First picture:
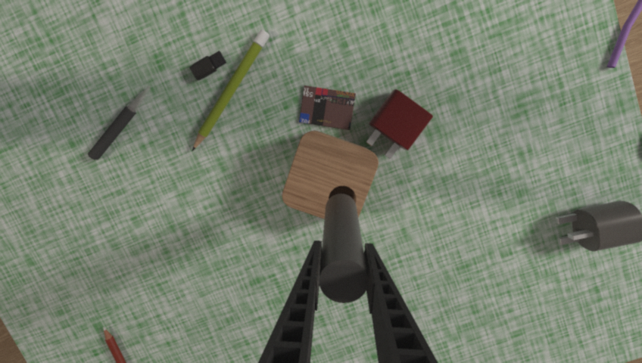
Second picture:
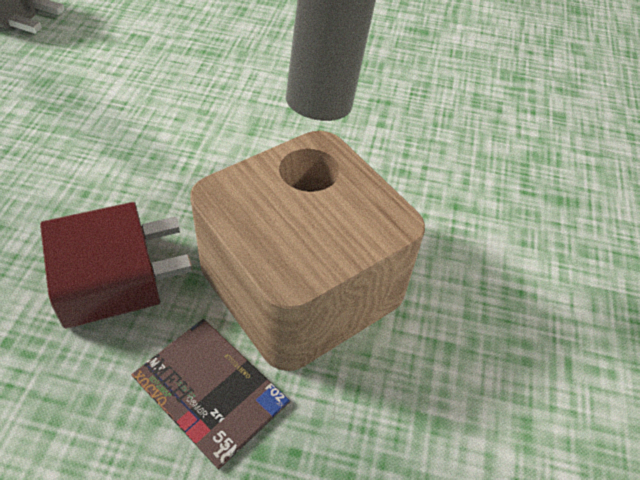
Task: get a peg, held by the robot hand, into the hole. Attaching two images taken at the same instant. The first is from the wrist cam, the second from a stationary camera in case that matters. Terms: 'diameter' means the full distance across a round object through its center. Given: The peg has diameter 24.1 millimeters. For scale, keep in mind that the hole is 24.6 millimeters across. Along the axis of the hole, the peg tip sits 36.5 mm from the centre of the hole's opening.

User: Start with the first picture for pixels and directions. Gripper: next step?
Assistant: Tilt the peg's tail end 7 degrees toward the top of the picture, pivoting on its leading end. Shift the peg 2.7 mm right and 0.9 mm toward the bottom of the picture. Then guide it straight in.
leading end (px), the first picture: (340, 208)
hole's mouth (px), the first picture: (342, 199)
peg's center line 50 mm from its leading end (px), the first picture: (341, 236)
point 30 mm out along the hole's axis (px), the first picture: (343, 207)
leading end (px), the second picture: (319, 100)
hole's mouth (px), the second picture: (309, 169)
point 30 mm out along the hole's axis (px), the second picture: (313, 110)
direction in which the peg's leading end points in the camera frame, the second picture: [-0.15, 0.68, 0.72]
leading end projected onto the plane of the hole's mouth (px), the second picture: (313, 173)
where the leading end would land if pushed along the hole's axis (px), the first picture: (339, 198)
